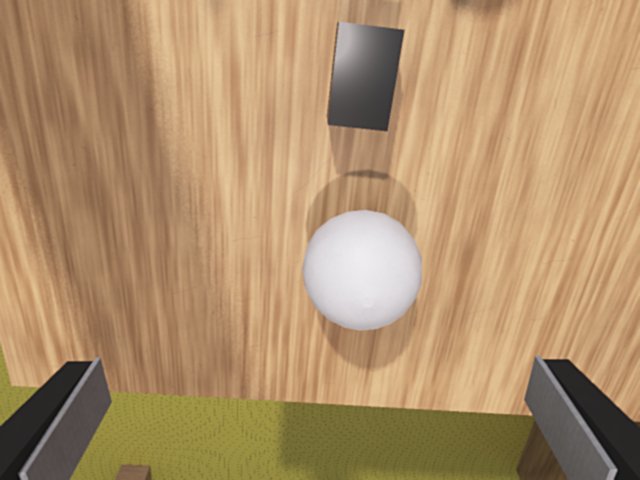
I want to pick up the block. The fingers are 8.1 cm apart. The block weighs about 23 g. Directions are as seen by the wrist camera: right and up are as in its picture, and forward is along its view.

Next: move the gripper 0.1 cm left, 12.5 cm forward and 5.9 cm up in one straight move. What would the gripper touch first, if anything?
Nothing

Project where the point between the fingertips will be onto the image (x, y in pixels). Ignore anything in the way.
[317, 171]

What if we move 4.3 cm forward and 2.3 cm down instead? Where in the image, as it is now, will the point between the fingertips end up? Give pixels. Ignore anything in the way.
[318, 411]

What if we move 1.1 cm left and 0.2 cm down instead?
[260, 387]

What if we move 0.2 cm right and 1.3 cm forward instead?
[326, 360]

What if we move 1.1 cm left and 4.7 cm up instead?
[263, 132]

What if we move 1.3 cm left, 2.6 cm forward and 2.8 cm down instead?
[267, 461]

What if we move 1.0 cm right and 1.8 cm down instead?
[368, 474]

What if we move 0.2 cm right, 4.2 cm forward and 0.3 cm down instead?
[325, 343]
